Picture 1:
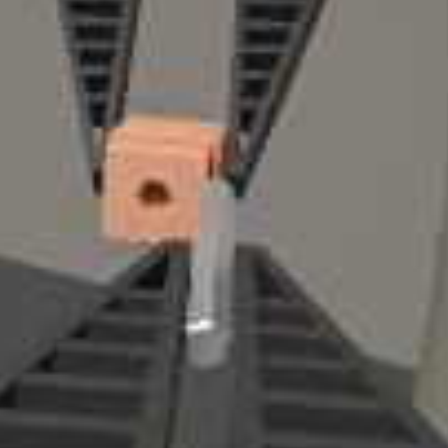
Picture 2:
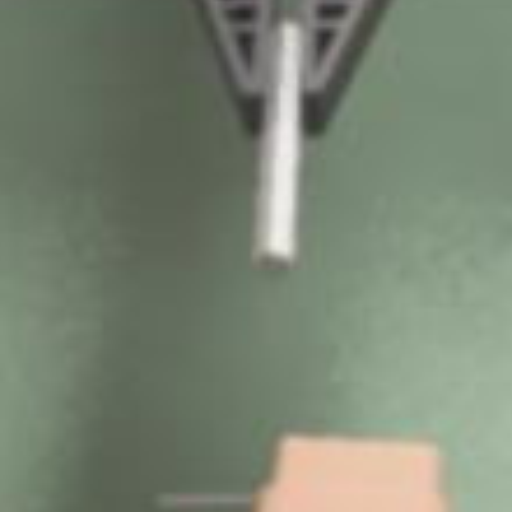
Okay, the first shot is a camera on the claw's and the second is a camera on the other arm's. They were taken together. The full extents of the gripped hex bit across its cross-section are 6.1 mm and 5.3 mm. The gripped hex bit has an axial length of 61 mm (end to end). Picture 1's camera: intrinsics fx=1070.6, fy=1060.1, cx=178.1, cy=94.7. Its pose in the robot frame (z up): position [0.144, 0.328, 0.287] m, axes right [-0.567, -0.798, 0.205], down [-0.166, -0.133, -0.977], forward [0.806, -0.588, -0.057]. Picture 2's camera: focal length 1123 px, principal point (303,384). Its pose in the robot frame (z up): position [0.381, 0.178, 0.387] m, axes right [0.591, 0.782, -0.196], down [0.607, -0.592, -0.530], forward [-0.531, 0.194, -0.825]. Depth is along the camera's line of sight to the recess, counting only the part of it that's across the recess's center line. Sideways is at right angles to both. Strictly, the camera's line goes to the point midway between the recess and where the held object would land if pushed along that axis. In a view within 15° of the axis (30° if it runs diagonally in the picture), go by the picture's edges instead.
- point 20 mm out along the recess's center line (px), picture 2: (372,370)
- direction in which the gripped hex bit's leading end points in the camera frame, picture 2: [-0.03, 0.76, -0.65]
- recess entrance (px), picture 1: (154,197)
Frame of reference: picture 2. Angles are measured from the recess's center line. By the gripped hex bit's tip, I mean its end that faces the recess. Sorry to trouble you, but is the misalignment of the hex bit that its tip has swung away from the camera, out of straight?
No
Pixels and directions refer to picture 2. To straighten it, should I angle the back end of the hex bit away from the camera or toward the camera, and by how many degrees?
Toward the camera, 2 degrees
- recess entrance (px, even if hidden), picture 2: (360,484)
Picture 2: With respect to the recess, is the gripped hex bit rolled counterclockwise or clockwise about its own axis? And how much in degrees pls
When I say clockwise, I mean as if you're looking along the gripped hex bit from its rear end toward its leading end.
Hard to tell from this view: somewhere between 3 degrees counterclockwise and 38 degrees counterclockwise. A closer look or another angle would help.
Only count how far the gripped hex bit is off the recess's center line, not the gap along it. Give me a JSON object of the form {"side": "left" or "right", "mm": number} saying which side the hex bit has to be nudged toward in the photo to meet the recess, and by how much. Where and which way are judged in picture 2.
{"side": "right", "mm": 16}
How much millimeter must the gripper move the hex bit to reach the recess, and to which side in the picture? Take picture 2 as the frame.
16 mm to the right
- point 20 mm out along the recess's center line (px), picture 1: (135,226)
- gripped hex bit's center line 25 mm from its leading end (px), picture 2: (280,160)
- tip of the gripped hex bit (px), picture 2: (273,268)
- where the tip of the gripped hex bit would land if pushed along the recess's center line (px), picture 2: (243,431)
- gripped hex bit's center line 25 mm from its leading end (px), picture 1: (213,242)
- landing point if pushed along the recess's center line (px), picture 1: (233,154)
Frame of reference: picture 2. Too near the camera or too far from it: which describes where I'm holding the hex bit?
Too near the camera.
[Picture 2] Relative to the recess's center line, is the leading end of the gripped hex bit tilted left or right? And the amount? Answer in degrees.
5 degrees right
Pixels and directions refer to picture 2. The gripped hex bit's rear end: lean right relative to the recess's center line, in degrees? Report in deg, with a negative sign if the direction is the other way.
-5
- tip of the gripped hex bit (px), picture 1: (216,193)
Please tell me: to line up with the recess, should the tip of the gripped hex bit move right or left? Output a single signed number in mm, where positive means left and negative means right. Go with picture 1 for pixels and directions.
9
